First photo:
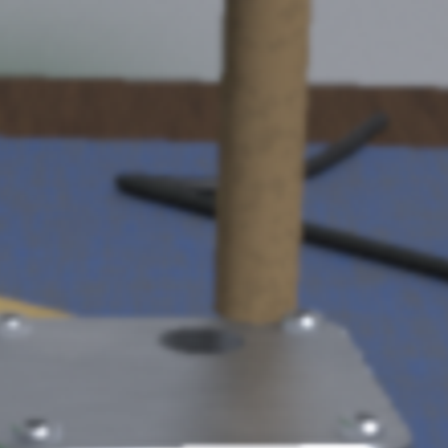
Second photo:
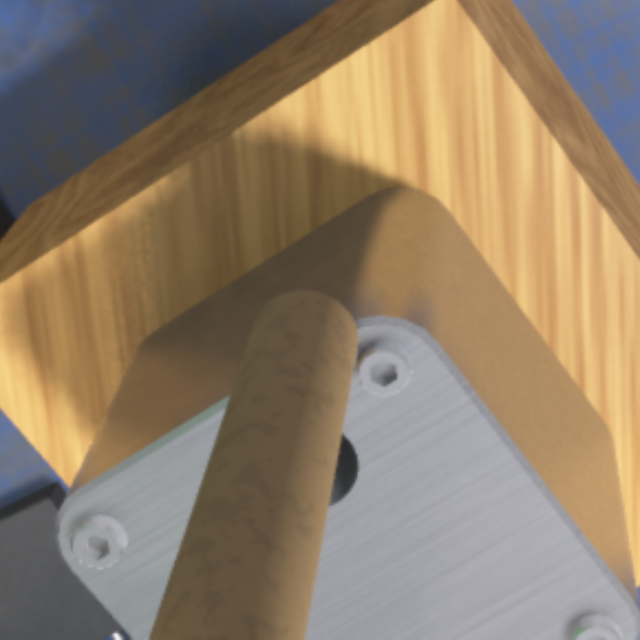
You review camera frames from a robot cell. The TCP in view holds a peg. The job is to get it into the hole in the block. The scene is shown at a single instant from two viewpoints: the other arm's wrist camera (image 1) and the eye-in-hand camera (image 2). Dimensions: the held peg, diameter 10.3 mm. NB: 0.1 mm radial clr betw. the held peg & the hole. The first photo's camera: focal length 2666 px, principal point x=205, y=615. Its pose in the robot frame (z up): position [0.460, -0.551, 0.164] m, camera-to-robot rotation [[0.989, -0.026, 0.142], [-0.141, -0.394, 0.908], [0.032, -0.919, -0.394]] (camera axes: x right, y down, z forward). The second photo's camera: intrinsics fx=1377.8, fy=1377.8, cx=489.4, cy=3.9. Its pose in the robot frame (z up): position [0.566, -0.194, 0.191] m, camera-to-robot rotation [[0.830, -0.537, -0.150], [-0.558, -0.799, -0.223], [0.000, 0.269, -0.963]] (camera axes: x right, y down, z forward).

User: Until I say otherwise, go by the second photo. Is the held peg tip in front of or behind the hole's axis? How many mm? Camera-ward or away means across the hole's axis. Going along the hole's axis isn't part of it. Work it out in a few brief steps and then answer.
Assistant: The second photo: tip at x=305, y=338, hole at x=306, y=465
The first photo: tip at x=254, y=310, hole at x=200, y=340
Let g be the gap along the axis, d the offset away from the second photo's camera, and s the offset to the right in the second photo
s ≈ -2.9 mm
In the second photo it looks -11.5 mm out along the axis: 0.57 g + 0.82 d + 0.01 s = -11.5
In the first photo it looks 3.9 mm out along the axis: 0.95 g - 0.23 d - 0.19 s = 3.9
Solving: g = 0.1 mm, d = -14.1 mm
Answer: in front, 14.1 mm
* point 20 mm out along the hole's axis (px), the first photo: x=206, y=174
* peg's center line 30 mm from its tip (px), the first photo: x=264, y=66
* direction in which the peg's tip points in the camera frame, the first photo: [-0.03, 0.92, 0.39]
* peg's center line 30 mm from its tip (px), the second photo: x=254, y=535
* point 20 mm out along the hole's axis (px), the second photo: x=276, y=602
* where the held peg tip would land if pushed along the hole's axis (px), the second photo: x=305, y=337
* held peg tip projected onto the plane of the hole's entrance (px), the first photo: x=254, y=311
